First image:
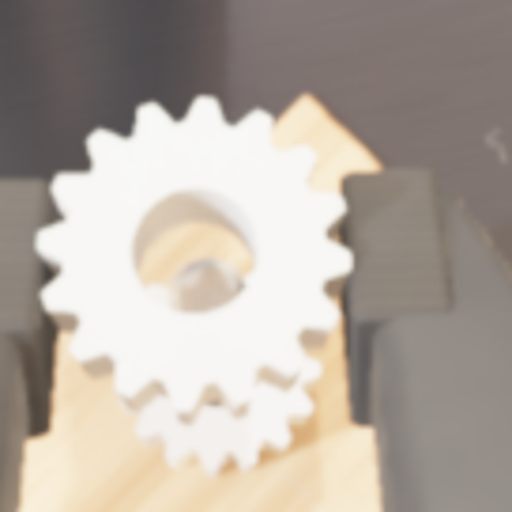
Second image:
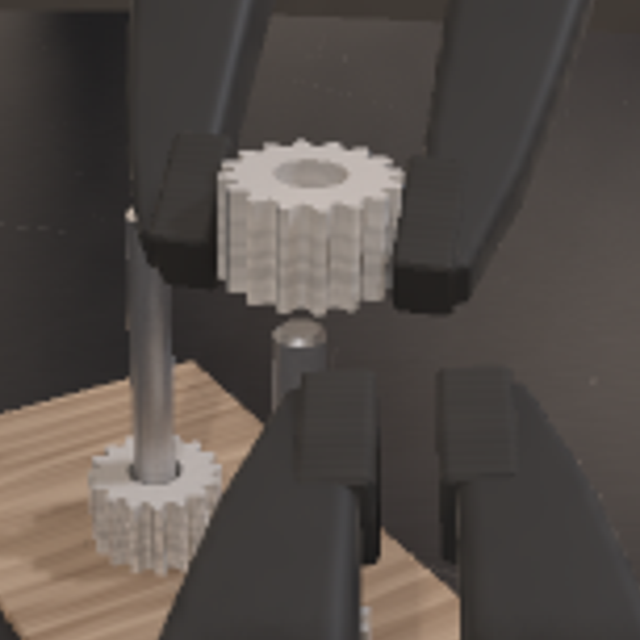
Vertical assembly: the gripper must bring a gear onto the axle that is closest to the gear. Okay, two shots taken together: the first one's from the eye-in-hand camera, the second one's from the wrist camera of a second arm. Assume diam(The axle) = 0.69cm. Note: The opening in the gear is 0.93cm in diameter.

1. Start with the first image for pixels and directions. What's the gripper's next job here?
It's lined up and straight, so push it straight on.
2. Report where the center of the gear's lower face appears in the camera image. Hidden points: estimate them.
(197, 281)
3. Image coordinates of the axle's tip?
(208, 296)
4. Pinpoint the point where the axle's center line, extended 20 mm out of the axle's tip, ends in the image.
(203, 254)
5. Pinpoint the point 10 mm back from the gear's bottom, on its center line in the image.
(195, 259)
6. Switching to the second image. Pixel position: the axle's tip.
(300, 328)
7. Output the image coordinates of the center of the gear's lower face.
(308, 273)
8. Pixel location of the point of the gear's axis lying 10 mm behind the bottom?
(310, 199)
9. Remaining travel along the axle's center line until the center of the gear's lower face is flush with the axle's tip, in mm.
7.9 mm
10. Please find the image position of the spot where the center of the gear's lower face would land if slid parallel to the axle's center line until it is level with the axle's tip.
(306, 329)
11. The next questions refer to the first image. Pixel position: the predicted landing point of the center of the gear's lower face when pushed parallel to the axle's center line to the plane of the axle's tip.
(200, 297)
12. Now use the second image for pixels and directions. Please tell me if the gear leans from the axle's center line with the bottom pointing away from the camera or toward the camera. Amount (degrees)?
0 degrees
